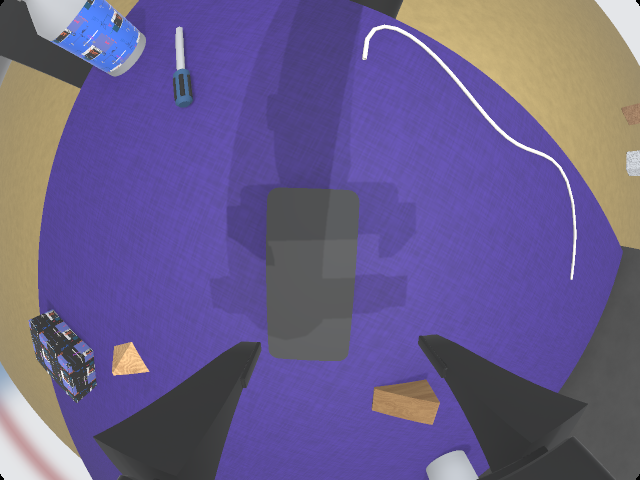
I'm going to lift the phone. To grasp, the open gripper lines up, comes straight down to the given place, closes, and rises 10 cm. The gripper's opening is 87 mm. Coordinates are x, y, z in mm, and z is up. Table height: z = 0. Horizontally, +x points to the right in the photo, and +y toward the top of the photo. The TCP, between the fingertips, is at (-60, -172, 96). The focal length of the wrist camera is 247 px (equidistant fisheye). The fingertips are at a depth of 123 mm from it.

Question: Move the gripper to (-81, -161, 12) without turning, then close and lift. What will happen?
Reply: The fingers miss it, and close on air.

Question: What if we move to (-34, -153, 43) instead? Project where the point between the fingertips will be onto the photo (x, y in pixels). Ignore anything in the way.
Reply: (372, 283)

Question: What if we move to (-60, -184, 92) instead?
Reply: (340, 359)

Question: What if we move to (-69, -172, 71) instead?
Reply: (323, 325)

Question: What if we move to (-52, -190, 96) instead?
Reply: (353, 371)
